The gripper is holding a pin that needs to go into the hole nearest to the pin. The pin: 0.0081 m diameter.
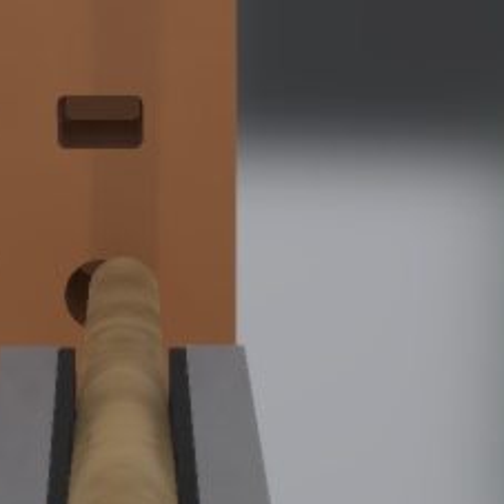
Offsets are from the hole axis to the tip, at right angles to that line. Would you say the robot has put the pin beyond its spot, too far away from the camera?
No
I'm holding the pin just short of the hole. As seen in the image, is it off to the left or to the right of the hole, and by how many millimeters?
To the right, 3 mm
